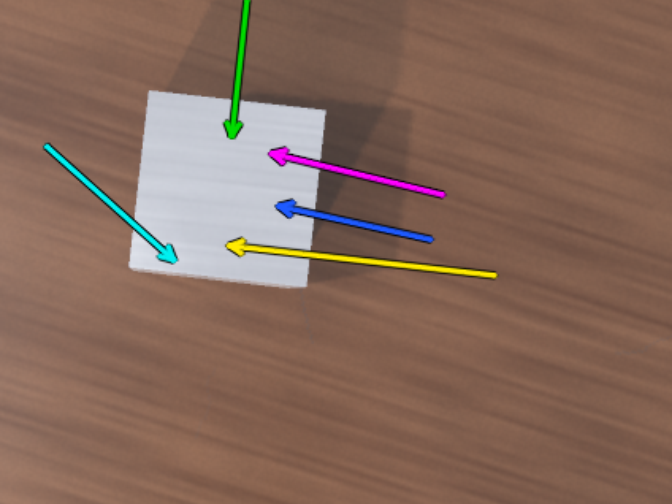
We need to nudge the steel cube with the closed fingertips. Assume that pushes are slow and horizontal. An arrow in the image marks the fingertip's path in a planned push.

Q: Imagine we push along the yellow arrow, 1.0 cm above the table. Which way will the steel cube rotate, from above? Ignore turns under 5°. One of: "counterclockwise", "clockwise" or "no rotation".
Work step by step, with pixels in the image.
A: The push goes from [494, 275] to [229, 245].
In the image, it goes mostly left.
The center of mass is at [222, 196].
The push's line passes below the center of mass.
Pushing left, below the center of mass, turns it clockwise.
Answer: clockwise
